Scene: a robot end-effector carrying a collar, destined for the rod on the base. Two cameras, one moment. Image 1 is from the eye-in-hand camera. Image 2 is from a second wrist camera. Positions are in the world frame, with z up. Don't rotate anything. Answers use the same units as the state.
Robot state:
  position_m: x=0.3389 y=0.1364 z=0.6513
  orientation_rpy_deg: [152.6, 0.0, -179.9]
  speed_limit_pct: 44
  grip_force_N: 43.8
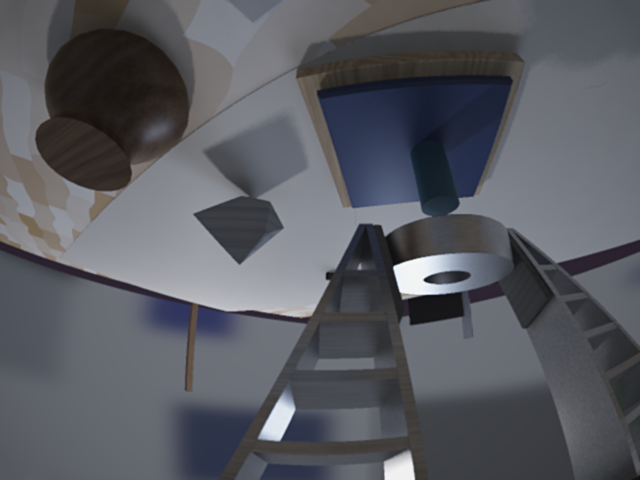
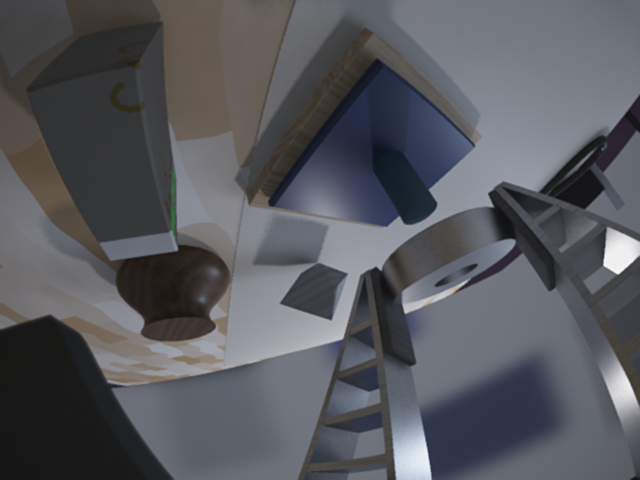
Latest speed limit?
44%
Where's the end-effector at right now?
x=0.3389 y=0.1364 z=0.6513
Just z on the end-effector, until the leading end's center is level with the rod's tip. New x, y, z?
x=0.3389 y=0.1364 z=0.6405
